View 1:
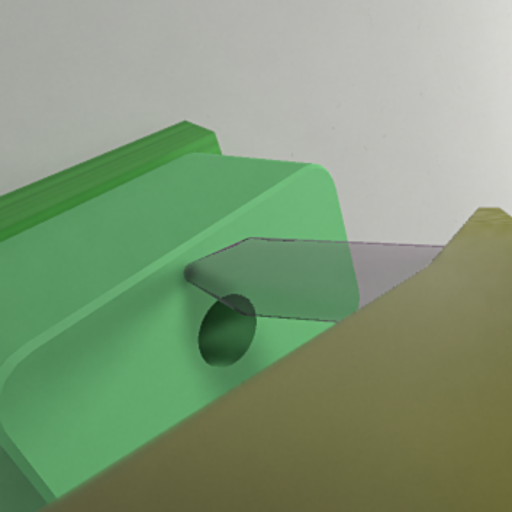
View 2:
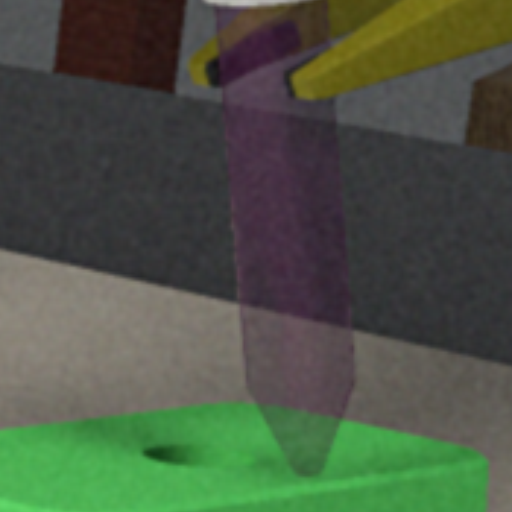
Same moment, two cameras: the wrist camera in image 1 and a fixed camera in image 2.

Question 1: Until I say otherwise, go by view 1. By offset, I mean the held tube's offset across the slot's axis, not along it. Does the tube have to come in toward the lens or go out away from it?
out
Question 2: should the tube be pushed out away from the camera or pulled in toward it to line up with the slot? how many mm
pushed out away from the camera, 16.3 mm
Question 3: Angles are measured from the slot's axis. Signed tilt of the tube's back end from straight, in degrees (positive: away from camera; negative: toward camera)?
+7°
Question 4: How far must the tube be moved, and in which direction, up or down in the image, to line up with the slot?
10.7 mm down
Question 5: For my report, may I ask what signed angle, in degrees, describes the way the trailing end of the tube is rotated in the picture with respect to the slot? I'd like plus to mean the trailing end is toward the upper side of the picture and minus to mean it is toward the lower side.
+7°
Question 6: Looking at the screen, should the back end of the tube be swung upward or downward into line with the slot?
downward
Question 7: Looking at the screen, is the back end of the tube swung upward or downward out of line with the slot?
upward
